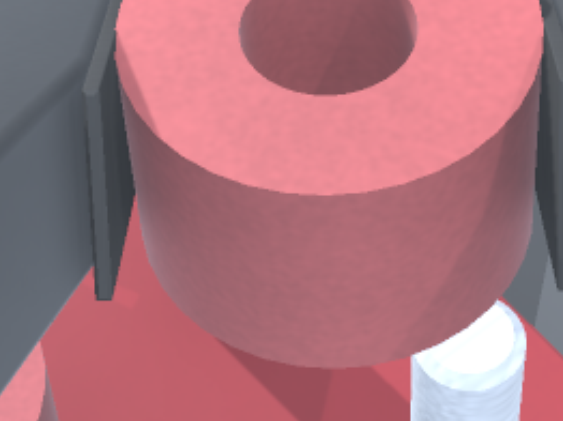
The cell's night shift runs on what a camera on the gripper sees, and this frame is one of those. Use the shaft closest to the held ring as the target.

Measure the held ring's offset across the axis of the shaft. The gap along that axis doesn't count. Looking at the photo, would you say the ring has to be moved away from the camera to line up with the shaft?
Yes
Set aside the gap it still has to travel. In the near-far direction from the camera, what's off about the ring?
It's too near the camera.
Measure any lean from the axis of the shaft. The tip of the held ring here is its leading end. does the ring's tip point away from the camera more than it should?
no
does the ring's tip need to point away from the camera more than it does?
yes
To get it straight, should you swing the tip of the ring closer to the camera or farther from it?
farther
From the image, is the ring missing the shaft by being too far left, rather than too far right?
Yes
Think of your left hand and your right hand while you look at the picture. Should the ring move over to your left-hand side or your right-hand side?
It should move over to the right-hand side.
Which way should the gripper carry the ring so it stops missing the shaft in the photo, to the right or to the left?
It should carry it to the right.
